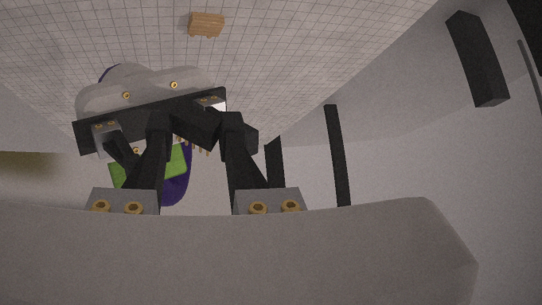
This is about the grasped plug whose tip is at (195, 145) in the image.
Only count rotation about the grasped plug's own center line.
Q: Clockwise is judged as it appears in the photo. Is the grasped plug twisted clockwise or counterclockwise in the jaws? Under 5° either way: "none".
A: Clockwise

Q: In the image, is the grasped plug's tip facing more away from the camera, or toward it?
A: Away

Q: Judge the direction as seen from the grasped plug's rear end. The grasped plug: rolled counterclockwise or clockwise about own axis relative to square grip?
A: Clockwise

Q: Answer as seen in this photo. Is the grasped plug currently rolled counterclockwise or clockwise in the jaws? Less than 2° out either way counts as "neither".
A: Clockwise
